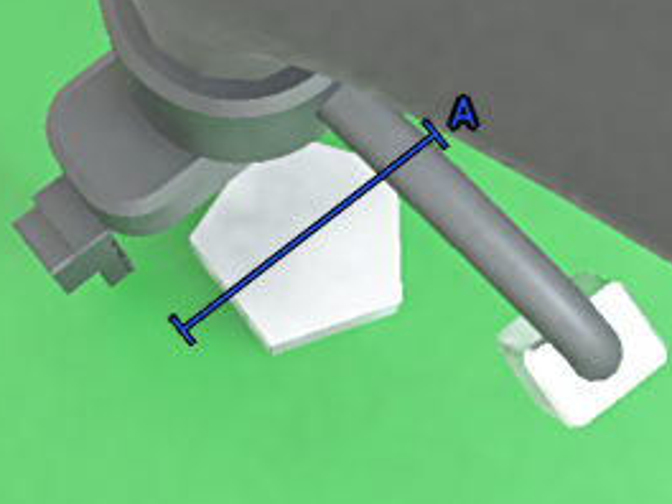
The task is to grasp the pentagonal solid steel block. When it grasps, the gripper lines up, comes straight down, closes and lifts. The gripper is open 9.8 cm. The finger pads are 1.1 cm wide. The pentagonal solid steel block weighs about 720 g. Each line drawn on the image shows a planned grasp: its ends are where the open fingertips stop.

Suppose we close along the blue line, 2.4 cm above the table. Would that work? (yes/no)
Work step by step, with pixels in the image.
Open fingertips: [182, 330] and [435, 134]
Way in: clear.
The fingers overlap it by 0.8 cm from their tips.
Width at the pads: 6.2 cm
Once gripped, the pads press on it head-on.
Weight: about 720 g
Center of mass: [304, 243], 0.4 cm horizontally from the middle of where it's gripped
The pads can hold that.
Answer: yes
